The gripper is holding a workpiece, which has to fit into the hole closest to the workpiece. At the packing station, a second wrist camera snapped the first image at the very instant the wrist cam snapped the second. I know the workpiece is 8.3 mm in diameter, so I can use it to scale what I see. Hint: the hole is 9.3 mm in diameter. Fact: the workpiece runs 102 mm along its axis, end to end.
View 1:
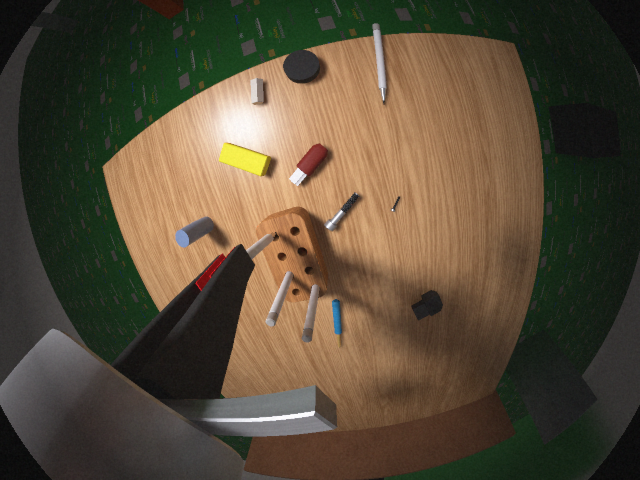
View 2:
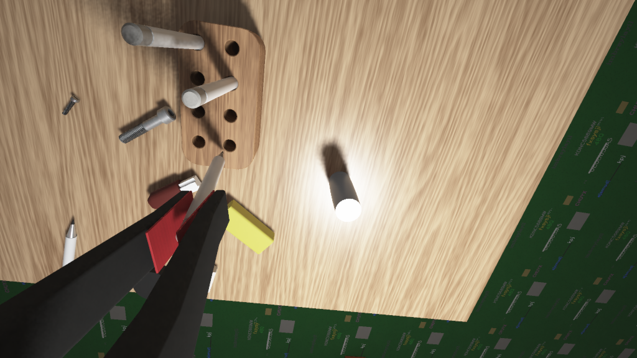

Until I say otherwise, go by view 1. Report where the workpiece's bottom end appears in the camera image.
(276, 232)
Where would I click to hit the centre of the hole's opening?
(274, 237)
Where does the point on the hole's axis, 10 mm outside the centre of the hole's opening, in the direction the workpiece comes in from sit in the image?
(271, 240)
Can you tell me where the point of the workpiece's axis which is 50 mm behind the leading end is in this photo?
(253, 250)
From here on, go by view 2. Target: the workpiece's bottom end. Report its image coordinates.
(222, 151)
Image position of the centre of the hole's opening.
(229, 145)
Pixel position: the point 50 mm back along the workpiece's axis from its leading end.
(209, 182)
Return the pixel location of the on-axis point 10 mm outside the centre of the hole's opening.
(226, 149)
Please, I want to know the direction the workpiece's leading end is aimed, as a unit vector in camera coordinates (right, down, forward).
[-0.14, -0.45, 0.88]
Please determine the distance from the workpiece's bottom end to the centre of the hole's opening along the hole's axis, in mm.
1.6 mm
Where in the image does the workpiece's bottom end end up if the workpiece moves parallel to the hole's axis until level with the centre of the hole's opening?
(223, 151)
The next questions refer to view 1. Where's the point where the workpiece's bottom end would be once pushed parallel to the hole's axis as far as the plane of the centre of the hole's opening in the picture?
(276, 231)
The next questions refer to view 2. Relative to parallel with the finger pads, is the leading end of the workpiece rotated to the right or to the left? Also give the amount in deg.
Left, 8 degrees
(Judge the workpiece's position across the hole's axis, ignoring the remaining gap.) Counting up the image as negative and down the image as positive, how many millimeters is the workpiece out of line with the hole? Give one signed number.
+4.1 mm
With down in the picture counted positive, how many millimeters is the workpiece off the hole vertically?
4.1 mm
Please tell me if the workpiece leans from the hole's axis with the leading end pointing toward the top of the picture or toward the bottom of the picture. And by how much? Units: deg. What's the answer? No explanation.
Up, 4 degrees
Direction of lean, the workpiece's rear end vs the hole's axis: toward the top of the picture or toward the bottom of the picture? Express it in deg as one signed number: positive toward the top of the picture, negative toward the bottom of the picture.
-4
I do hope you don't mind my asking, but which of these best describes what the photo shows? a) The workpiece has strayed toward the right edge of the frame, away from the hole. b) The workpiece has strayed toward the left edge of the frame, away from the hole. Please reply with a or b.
b
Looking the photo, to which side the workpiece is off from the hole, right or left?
Left
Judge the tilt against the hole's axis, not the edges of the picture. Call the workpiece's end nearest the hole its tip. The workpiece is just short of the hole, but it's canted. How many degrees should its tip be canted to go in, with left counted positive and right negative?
-5°
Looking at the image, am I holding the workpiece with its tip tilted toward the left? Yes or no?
Yes
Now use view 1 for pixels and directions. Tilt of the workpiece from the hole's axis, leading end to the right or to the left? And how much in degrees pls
Right, 6 degrees
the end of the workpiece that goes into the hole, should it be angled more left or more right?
left
